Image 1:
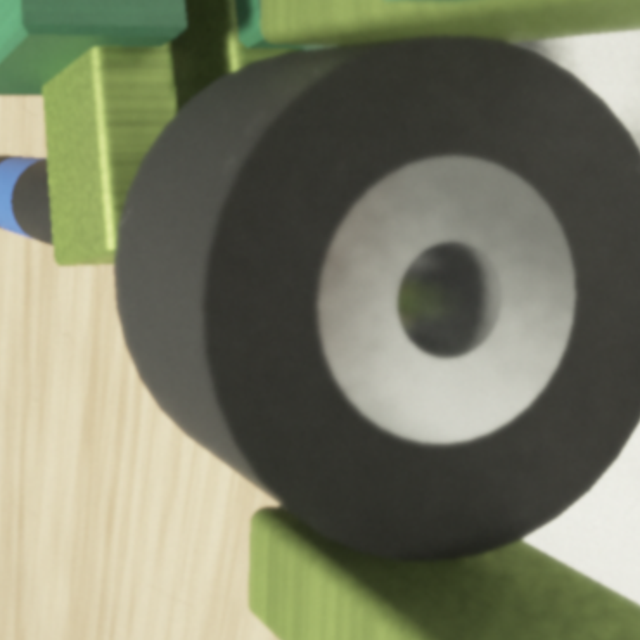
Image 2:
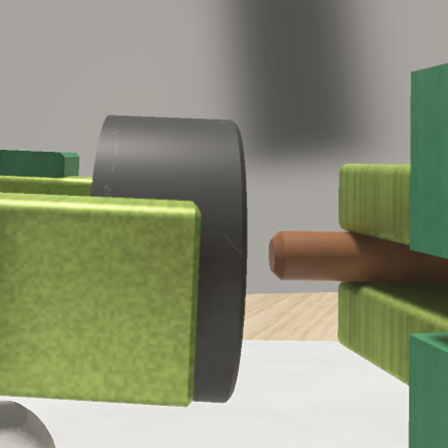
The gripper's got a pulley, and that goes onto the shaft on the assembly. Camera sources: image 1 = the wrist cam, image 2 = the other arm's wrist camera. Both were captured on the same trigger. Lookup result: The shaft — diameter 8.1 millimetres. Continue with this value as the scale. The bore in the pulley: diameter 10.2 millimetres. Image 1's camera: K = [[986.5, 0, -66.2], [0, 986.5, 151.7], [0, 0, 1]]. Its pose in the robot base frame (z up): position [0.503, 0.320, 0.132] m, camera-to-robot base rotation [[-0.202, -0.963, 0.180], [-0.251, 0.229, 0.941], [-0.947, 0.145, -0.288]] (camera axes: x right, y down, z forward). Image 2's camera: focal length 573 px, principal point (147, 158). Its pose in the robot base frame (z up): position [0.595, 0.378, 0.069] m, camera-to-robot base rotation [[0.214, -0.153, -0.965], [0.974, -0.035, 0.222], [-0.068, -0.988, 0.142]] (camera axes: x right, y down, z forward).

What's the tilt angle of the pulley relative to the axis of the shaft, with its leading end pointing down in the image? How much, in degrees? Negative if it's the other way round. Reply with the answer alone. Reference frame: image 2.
2

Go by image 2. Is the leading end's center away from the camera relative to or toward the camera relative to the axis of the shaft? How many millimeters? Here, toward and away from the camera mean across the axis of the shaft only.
1.4 mm away

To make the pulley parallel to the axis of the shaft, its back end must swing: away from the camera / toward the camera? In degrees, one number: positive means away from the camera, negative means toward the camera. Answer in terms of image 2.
-1
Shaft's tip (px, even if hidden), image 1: (274, 245)
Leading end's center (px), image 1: (313, 264)
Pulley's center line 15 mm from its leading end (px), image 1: (404, 288)
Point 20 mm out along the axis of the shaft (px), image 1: (393, 268)
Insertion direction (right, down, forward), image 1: [-0.21, -0.02, 0.98]
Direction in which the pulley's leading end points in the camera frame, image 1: [-0.18, -0.04, 0.98]
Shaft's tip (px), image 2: (271, 255)
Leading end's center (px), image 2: (229, 256)
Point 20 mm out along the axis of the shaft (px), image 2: (149, 253)
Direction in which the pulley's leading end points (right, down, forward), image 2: [1.00, 0.04, -0.04]
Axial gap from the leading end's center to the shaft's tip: 6.7 mm
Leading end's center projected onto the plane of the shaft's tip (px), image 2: (270, 256)
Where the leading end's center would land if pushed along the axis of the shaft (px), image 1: (278, 256)

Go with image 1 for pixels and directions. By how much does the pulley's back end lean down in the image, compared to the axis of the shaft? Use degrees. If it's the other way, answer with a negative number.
1
